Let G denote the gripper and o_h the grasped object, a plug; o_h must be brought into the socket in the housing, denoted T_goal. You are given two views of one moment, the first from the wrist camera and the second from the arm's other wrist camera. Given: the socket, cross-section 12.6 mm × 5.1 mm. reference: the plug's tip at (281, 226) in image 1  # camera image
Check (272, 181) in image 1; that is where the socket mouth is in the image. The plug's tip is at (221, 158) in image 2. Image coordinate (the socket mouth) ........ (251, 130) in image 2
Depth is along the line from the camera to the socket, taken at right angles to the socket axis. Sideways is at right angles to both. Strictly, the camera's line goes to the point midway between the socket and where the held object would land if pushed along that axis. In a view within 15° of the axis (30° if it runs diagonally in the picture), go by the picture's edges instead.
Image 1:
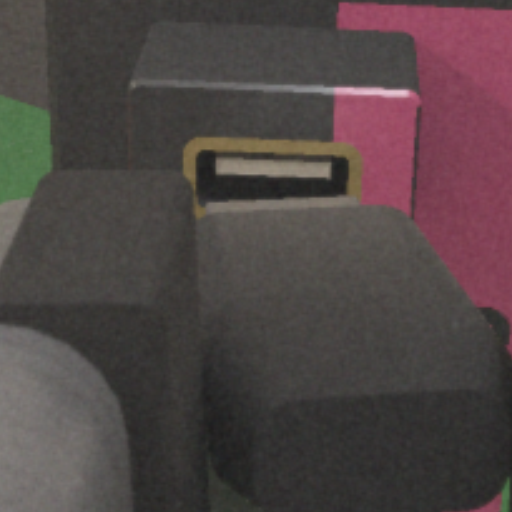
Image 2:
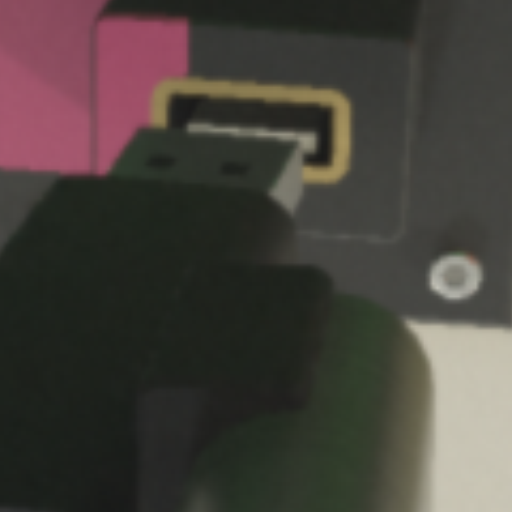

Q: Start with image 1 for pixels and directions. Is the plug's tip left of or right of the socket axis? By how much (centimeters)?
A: 0.12 cm right
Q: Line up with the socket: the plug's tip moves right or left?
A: left
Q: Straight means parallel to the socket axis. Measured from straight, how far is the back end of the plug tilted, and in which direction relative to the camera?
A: 9°, toward the camera
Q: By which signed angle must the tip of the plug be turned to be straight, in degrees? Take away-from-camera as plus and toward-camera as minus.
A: -9°
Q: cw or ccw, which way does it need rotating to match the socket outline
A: cw
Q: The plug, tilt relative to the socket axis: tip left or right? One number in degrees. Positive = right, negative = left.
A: -8
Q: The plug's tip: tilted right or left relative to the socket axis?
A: left
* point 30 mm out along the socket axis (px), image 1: (252, 341)
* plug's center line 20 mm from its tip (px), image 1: (313, 298)
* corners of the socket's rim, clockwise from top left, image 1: (196, 149), (349, 155), (346, 213), (196, 207)
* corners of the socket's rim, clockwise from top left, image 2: (167, 91), (336, 104), (333, 168), (166, 156)
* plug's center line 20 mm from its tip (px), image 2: (136, 294)
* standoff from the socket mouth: 0.84 cm
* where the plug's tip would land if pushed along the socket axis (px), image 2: (236, 123)
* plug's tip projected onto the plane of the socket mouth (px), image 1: (285, 187)
